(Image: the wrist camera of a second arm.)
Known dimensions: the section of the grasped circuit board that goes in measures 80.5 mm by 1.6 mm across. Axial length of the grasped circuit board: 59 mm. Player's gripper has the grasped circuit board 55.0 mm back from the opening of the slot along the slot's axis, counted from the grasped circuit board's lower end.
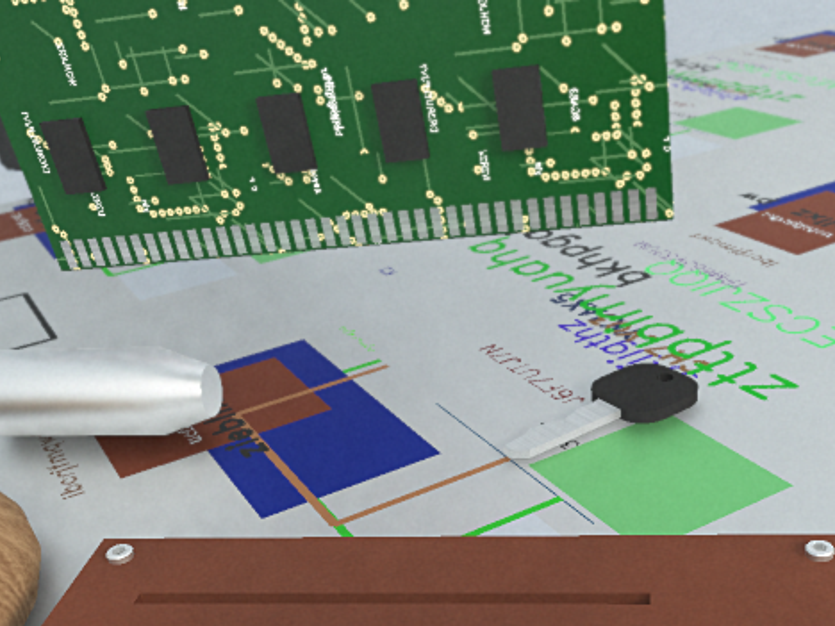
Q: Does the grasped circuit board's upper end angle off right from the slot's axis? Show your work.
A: Bottom at (351, 245)
20 mm back along its center line: (312, 75)
If it were straight, that would be at (322, 74)
The difference has a component of 10.1 px left
At about 8.77 px/mm, that's 10.1 / 8.77 = 1.2 mm
Its upper end leans asin(1.2 / 20) = 3° that way, so its bottom points right
So: No
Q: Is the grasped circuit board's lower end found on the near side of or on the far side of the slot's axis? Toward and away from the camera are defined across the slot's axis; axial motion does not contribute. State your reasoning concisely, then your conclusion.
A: Bottom at (351, 245), slot at (385, 598)
Gap along the axis ≈ 55.0 mm
Pushed straight in, it lands at (408, 589)
Its miss has a component of 4.7 px to the far side
Scale that way ≈ 3.85 px/mm
Offset = 4.7 / 3.85 = 1.2 mm
So: Far side
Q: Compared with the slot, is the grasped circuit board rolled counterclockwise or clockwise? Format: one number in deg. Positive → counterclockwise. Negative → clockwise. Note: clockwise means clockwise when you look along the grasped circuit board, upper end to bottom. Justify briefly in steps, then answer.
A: Across its bottom, its midline runs from (77, 268) to (658, 219)
Matched to the slot, that would run from (69, 274) to (658, 214)
So it's rolled about 3° clockwise
So: -3
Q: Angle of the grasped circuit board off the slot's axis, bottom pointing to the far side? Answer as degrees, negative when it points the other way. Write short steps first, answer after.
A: If it were straight, the grasped circuit board would be seen about 72° from end-on
It's seen about 73° from end-on
Its upper end leans 73 - 72 = 1° to the far side, so its bottom points to the near side
So: -1
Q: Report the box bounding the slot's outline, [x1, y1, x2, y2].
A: [138, 593, 644, 604]
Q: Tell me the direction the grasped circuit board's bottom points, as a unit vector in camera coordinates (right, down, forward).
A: [0.13, 0.81, 0.57]
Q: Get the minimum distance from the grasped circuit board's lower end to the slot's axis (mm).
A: 3.9 mm
